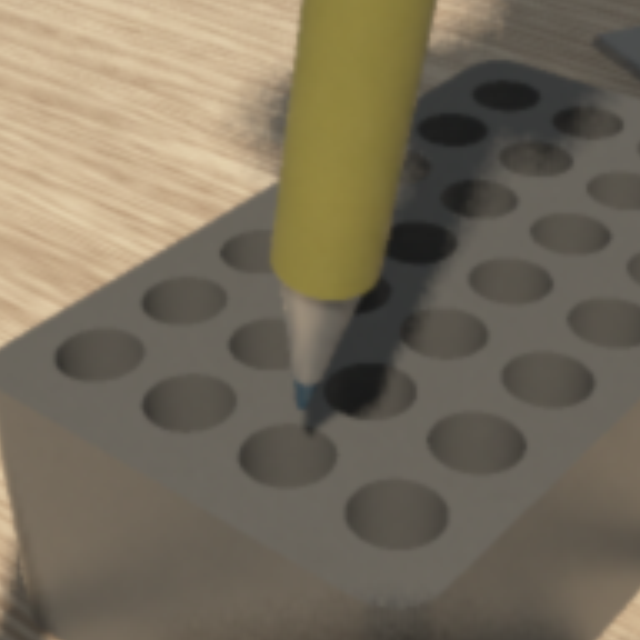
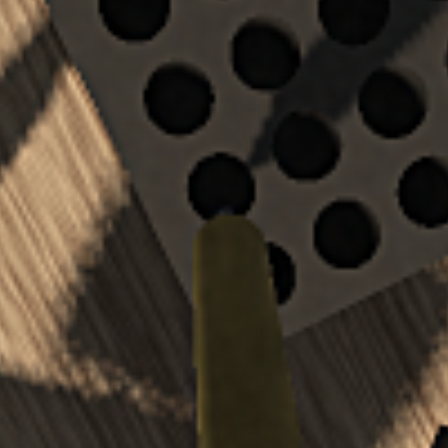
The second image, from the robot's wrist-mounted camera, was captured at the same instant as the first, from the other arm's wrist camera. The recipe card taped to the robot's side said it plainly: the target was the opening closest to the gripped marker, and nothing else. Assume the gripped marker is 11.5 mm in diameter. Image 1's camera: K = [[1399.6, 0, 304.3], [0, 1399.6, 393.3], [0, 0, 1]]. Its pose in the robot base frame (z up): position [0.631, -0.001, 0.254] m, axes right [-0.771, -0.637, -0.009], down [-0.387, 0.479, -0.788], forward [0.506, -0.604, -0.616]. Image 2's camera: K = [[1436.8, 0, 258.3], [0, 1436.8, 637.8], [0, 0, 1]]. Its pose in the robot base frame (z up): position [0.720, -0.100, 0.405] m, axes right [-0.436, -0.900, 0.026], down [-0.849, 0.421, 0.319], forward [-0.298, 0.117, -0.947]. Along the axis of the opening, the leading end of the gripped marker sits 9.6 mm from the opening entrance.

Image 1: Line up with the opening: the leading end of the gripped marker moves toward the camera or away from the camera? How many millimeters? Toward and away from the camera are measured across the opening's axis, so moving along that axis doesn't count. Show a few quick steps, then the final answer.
Leading end at [301, 406], opening at [288, 455]
Gap along the axis ≈ 9.6 mm
Pushed straight in, it lands at [302, 469]
Its miss has a component of 14.4 px toward the camera
Scale that way ≈ 5.44 px/mm
Offset = 14.4 / 5.44 = 2.6 mm
=> away, 2.6 mm
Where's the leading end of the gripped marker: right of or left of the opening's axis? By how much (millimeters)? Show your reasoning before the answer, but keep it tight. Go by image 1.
Leading end at [301, 406], opening at [288, 455]
Gap along the axis ≈ 9.6 mm
Pushed straight in, it lands at [302, 469]
Its miss has a component of 14.1 px right
Scale that way ≈ 8.31 px/mm
Offset = 14.1 / 8.31 = 1.7 mm
=> right, 1.7 mm
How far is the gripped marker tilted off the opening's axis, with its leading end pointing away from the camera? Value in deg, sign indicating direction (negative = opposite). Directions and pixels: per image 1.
12
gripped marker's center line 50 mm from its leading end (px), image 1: [361, 44]
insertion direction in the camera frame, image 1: [0.01, 0.79, 0.62]
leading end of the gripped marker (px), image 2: [224, 210]
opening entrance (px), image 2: [221, 189]
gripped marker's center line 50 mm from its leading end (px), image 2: [235, 309]
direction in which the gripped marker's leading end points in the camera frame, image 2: [-0.05, -0.53, 0.85]
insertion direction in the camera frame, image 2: [-0.03, -0.32, 0.95]
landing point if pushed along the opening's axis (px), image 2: [224, 208]
